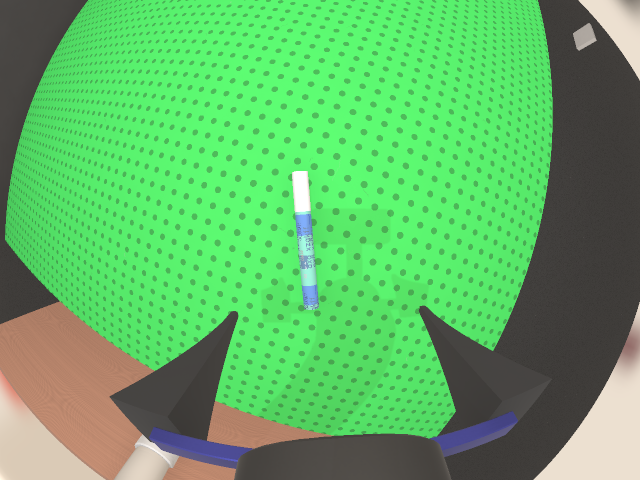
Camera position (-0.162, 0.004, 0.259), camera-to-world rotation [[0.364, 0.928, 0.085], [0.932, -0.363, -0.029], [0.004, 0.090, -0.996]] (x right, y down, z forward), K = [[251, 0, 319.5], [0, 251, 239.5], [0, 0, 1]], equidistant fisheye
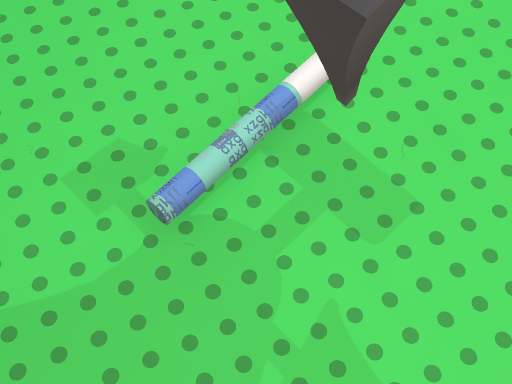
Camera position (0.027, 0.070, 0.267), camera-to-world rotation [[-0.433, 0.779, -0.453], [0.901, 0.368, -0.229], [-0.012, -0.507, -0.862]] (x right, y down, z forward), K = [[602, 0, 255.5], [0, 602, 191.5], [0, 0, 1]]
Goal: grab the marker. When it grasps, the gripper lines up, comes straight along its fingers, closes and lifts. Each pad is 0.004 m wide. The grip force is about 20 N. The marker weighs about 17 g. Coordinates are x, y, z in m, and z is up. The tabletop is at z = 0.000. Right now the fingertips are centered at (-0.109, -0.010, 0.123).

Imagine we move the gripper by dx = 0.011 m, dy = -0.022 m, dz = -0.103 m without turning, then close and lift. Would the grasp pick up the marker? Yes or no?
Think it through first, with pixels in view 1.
Open fingertips: (255, 292) and (363, 290)
Their height above the table: 0.020 m
Way in: clear.
Between the pads: nothing. They close 0.004 m short of it.
Answer: No

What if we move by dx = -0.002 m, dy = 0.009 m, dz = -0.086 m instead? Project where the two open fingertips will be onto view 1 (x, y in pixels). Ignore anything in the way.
(274, 273) and (392, 270)

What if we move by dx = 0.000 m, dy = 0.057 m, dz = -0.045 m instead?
(324, 266) and (458, 260)

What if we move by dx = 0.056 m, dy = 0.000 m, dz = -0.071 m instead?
(288, 338) and (405, 332)

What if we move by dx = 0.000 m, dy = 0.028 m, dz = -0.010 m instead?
(282, 294) and (450, 285)
